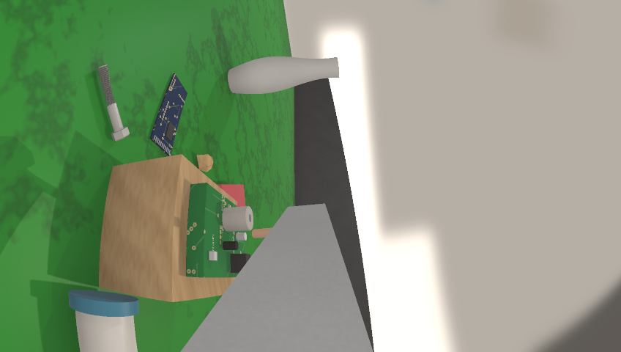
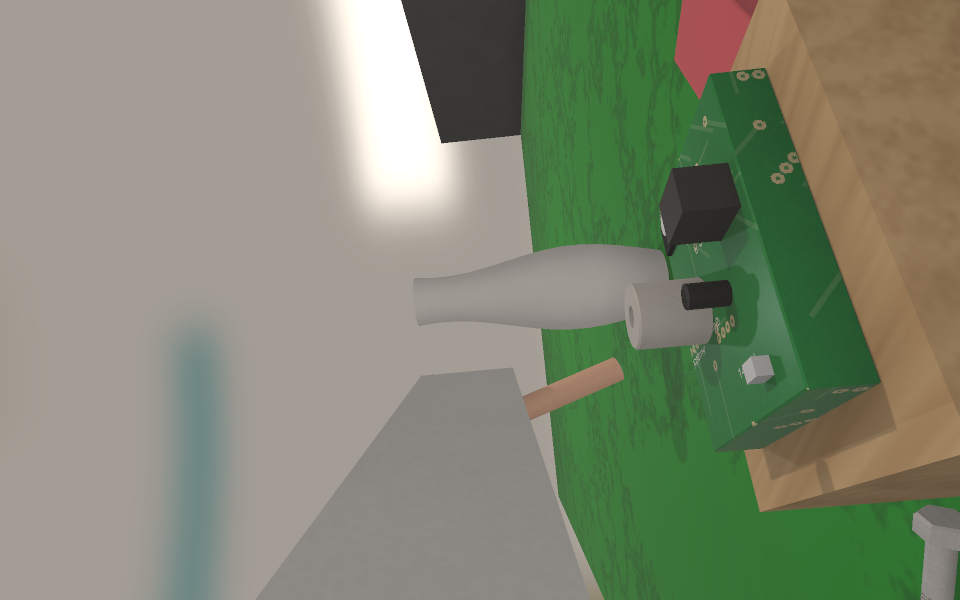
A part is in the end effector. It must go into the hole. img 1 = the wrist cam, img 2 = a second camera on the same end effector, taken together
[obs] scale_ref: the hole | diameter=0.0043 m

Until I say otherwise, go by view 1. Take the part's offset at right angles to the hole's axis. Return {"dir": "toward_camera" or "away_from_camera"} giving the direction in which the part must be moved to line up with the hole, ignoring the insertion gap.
{"dir": "away_from_camera"}
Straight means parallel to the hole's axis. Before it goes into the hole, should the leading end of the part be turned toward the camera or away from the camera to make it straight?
toward
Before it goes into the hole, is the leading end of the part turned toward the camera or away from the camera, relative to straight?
away
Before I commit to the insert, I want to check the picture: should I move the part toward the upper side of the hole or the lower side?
Move it toward the upper side in the picture.
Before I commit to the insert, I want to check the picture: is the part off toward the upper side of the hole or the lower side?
It's off toward the lower side in the picture.
